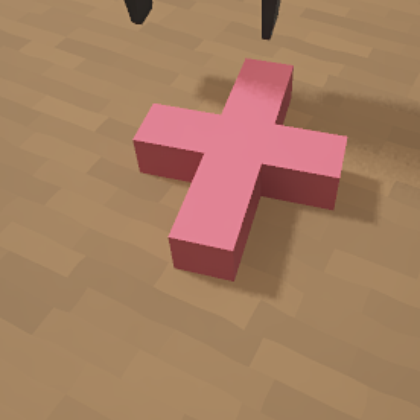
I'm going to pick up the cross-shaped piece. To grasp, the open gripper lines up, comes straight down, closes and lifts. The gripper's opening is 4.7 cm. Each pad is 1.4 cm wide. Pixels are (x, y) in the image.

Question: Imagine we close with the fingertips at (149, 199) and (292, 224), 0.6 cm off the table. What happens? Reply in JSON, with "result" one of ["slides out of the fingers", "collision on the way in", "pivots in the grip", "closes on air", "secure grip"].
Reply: {"result": "secure grip"}
